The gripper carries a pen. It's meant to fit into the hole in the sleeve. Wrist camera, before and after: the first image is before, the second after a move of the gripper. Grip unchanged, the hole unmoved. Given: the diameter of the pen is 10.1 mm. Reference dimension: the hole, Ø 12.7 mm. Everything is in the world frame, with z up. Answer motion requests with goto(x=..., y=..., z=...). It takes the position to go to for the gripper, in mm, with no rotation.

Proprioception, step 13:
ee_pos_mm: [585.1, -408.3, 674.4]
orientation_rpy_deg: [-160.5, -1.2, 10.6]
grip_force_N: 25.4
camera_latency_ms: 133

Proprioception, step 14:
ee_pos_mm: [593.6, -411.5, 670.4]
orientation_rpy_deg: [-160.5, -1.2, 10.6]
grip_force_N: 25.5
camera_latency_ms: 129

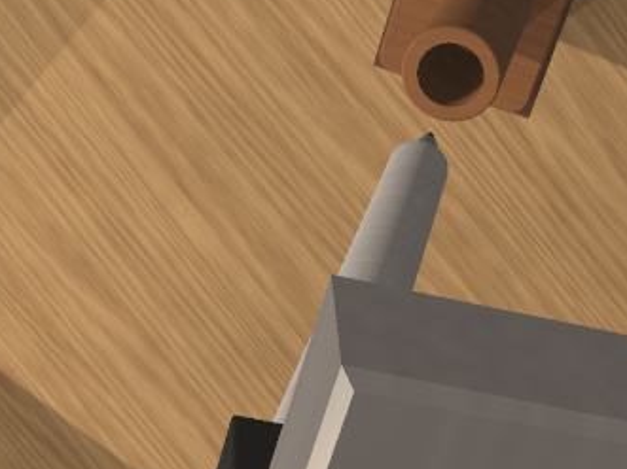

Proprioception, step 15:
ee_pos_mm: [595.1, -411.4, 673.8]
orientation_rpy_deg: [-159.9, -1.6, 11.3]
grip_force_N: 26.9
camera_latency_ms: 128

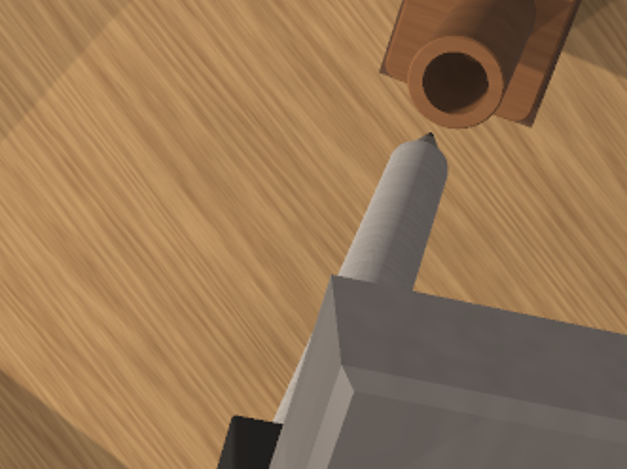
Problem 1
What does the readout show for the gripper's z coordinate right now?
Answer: 673.8
